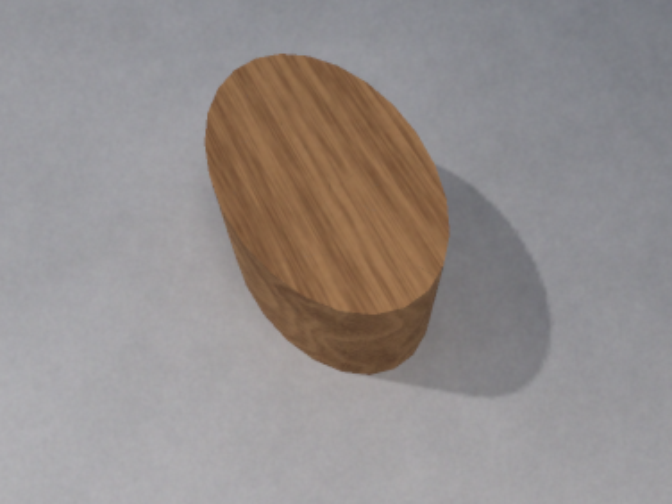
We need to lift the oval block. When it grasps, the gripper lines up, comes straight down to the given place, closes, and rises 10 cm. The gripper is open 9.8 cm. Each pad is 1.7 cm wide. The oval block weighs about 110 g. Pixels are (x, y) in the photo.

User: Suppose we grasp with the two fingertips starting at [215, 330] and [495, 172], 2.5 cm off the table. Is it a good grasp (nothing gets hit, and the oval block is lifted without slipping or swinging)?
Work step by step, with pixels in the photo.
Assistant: Way in: clear.
The fingers overlap it by 1.7 cm from their tips.
Width at the pads: 5.7 cm
Once gripped, the pads press on it about 10° from head-on.
Weight: about 110 g
Center of mass: [325, 214], 1.8 cm horizontally from the middle of where it's gripped
The pads can hold that.
Answer: Yes
